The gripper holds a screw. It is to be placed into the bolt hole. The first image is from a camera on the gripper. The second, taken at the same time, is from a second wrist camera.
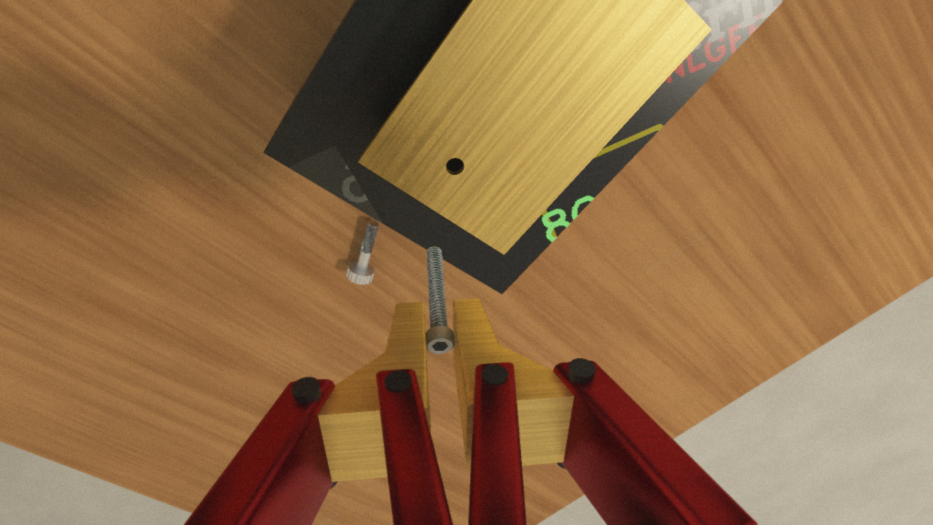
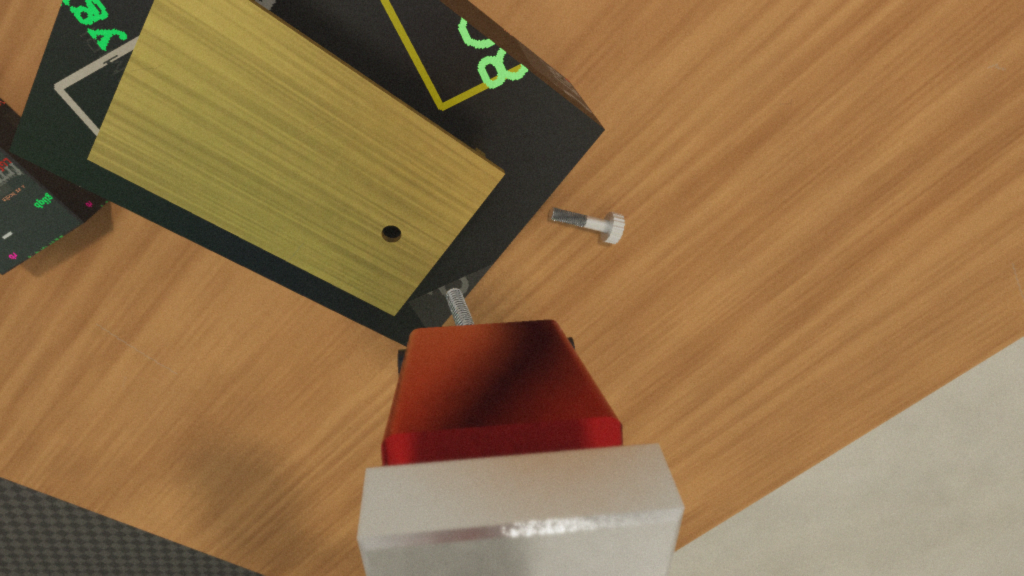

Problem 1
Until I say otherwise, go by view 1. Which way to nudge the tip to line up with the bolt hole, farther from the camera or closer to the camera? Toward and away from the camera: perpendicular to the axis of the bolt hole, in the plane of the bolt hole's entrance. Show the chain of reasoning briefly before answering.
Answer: View 1: tip at (434, 251), bolt hole at (455, 166)
View 2: tip at (453, 294), bolt hole at (391, 234)
Let g be the gap along the axis, d the offset away from view 1's camera, and s the offset to the right in view 1
s ≈ -8.7 mm
In view 1 it looks 19.7 mm out along the axis: 0.4 g + 0.91 d + 0.07 s = 19.7
In view 2 it looks 11.8 mm out along the axis: 0.48 g - 0.31 d - 0.82 s = 11.8
Solving: g = 18.8 mm, d = 14.1 mm
Answer: closer
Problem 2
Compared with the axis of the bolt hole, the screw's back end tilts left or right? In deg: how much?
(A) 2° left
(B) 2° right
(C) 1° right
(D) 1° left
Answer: A
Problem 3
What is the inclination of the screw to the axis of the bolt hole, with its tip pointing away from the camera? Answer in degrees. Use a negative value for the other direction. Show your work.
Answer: If it were straight, the screw would be seen about 32° from end-on
It's seen about 43° from end-on
Its back end leans 43 - 32 = 11° farther from the camera, so its tip points closer to the camera
Answer: -11
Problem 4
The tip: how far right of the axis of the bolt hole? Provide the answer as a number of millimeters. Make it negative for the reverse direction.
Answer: -8.7
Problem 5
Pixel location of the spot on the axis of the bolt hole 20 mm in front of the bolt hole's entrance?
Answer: (462, 200)
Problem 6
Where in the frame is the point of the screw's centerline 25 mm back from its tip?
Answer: (439, 329)
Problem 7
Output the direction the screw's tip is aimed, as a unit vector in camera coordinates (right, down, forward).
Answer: [-0.08, -0.68, 0.73]
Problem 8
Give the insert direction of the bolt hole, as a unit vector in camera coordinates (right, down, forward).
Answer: [-0.10, -0.54, 0.84]
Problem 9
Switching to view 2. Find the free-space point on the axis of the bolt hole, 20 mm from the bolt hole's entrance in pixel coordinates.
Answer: (385, 276)
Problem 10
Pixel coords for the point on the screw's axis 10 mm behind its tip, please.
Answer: (463, 319)
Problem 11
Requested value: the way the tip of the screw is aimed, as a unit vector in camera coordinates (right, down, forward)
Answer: [-0.28, -0.53, 0.80]
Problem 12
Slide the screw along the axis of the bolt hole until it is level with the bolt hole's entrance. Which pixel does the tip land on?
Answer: (452, 254)
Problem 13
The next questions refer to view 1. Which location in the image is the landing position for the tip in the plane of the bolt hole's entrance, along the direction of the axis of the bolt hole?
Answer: (430, 216)
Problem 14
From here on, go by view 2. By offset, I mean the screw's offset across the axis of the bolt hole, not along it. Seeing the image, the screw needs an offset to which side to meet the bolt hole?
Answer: The left
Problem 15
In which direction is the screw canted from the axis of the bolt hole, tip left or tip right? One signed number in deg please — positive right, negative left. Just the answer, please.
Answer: -11
